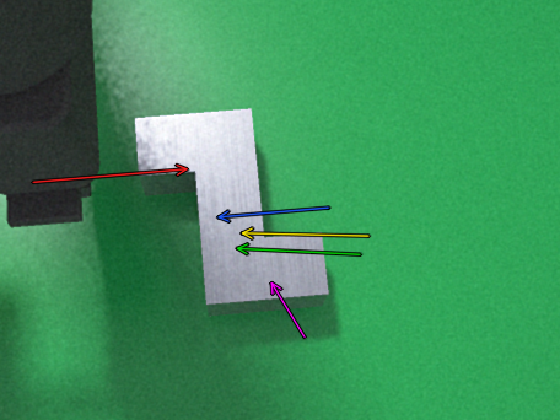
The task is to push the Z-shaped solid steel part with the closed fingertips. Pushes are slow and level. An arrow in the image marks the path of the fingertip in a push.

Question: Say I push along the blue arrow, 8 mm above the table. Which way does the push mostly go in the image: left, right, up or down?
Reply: left

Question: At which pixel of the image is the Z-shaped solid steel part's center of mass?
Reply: [229, 213]

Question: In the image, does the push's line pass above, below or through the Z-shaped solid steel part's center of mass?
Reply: Through it

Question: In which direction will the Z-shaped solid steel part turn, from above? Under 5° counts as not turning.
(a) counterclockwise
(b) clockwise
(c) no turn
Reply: c
